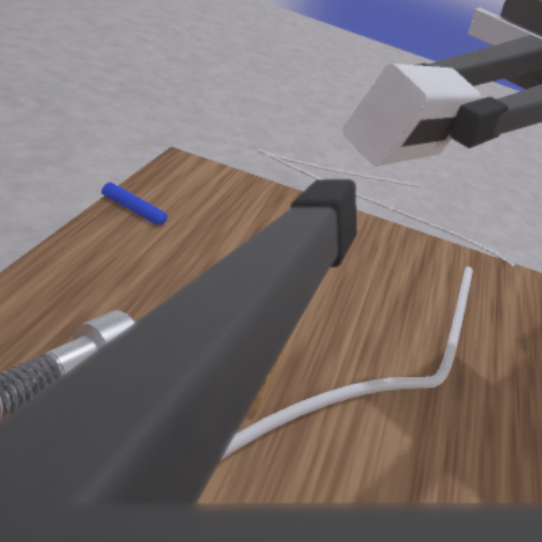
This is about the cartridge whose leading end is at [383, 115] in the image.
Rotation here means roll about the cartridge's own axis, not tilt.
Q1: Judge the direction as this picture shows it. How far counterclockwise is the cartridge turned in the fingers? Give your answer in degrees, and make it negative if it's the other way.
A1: -15
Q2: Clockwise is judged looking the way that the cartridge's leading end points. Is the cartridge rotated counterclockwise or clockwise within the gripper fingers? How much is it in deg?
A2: 15 degrees counterclockwise
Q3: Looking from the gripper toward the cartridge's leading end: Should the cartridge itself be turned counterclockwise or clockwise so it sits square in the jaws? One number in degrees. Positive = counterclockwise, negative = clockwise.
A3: -15
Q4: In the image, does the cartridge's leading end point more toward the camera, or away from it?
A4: Toward
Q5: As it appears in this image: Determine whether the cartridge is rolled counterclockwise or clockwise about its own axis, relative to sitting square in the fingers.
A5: Clockwise
